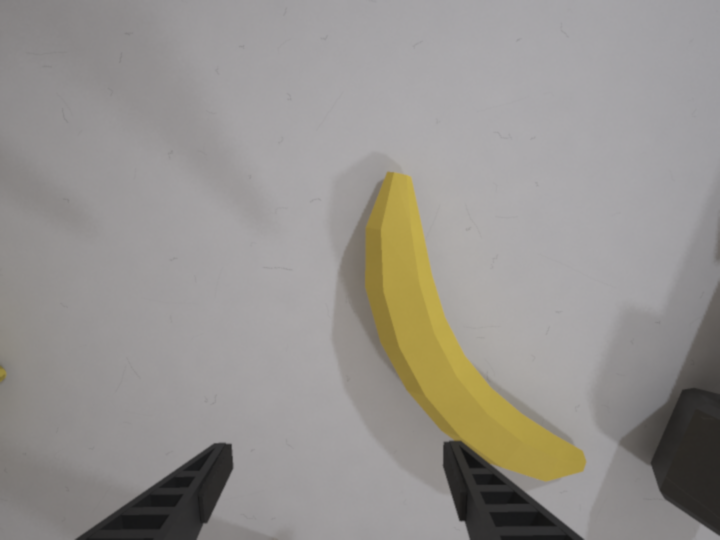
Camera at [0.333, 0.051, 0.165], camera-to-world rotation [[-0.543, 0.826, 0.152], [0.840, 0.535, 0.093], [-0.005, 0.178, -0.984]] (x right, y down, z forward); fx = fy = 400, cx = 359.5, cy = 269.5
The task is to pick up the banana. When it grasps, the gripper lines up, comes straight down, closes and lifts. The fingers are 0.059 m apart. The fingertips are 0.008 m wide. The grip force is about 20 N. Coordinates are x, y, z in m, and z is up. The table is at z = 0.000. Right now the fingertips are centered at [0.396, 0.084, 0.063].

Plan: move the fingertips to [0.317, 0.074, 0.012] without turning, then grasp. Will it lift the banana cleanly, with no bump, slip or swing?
No
